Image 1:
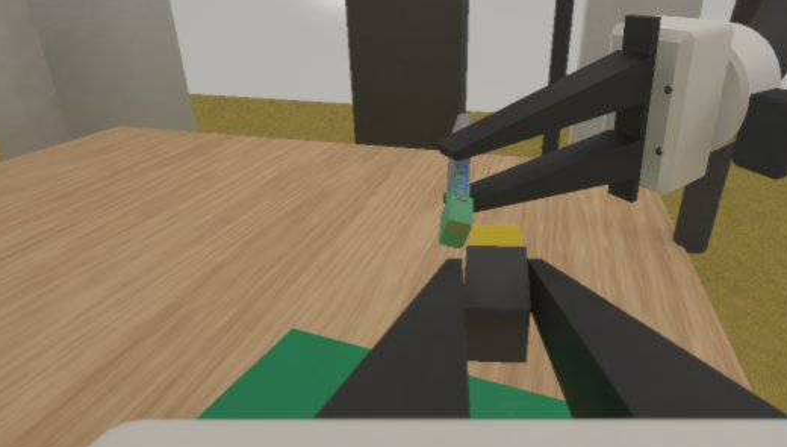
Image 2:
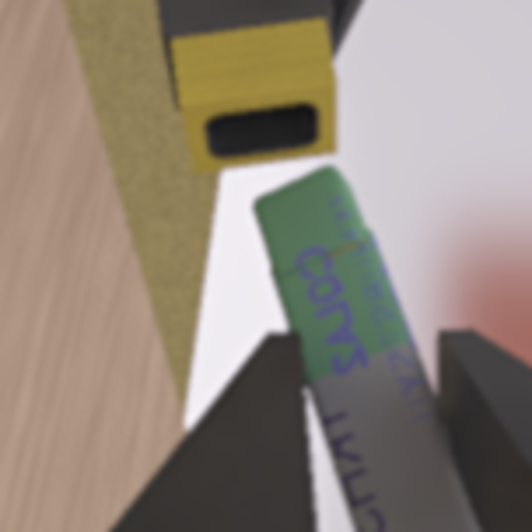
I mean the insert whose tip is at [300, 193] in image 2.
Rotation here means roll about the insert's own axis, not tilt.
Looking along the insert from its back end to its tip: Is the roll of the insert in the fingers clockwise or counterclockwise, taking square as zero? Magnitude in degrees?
21.4° counterclockwise
